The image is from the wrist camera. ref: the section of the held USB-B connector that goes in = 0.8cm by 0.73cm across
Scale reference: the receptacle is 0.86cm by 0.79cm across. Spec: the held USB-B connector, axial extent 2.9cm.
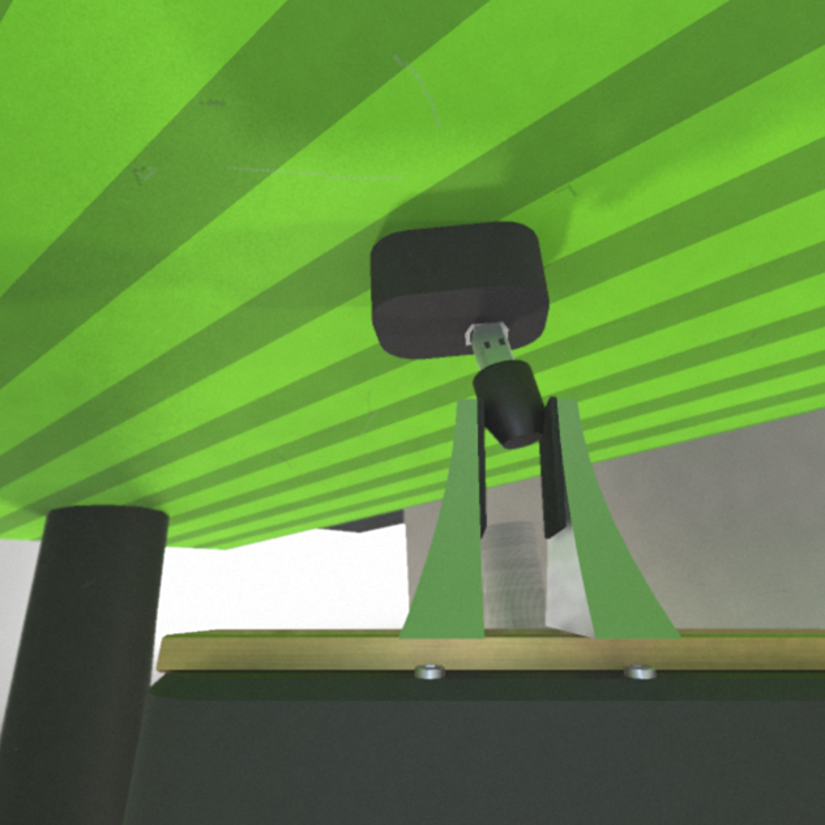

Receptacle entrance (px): [486, 333]
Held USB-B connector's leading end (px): [487, 331]
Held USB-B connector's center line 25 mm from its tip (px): [516, 423]
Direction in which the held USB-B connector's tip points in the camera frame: [-0.24, -0.88, 0.42]
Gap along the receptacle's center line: 1.9 mm
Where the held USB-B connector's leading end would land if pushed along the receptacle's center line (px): [486, 325]
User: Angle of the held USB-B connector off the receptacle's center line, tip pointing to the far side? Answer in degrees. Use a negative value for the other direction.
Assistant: 2
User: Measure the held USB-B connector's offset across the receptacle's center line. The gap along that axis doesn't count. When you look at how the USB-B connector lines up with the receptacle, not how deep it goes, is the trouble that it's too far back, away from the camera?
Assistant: No
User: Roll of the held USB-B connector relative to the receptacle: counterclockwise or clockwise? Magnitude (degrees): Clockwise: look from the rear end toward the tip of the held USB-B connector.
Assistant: Clockwise, 2°
